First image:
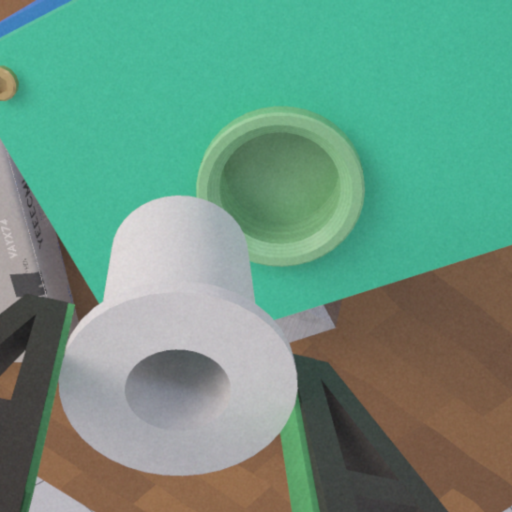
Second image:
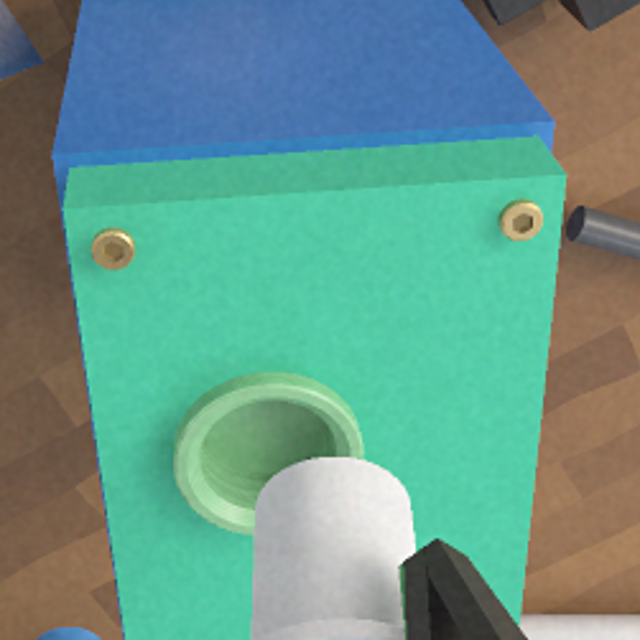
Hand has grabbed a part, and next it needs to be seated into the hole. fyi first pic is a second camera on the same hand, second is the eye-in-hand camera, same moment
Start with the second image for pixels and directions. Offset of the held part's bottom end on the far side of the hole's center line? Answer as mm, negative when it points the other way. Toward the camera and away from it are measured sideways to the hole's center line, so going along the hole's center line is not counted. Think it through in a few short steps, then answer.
The second image: leading end at [332, 512], hole at [269, 464]
The first image: leading end at [179, 257], hole at [278, 194]
Let g be the gap along the axis, d the offset away from the second image's camera, and s the offset to the right in the second image
s ≈ 6.9 mm
In the second image it looks 6.4 mm out along the axis: 0.61 g + 0.79 d - 0.03 s = 6.4
In the first image it looks 9.2 mm out along the axis: 0.4 g - 0.5 d - 0.77 s = 9.2
Solving: g = 23.8 mm, d = -10.0 mm
So: -10.0
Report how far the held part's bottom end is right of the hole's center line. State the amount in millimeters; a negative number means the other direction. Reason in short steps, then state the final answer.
Leading end at [332, 512], hole at [269, 464]
Gap along the axis ≈ 23.6 mm
Pushed straight in, it lands at [310, 397]
Its miss has a component of 51.0 px right
Scale that way ≈ 7.44 px/mm
Offset = 51.0 / 7.44 = 6.9 mm
So: 6.9
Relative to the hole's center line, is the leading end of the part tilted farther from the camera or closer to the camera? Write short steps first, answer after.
If it were straight, the part would be seen about 41° from end-on
It's seen about 47° from end-on
Its tail end leans 47 - 41 = 6° farther from the camera, so its leading end points closer to the camera
So: closer
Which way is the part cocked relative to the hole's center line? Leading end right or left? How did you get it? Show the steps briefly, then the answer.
Leading end at [332, 512]
10 mm back along its center line: [335, 579]
If it were straight, that would be at [344, 572]
The difference has a component of 9.7 px left
At about 9.23 px/mm, that's 9.7 / 9.23 = 1.1 mm
Its tail end leans asin(1.1 / 10) = 6° that way, so its leading end points right
So: right
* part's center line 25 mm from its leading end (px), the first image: [178, 379]
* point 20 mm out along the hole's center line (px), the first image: [273, 254]
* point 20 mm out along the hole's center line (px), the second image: [282, 564]
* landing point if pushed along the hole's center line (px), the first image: [202, 186]
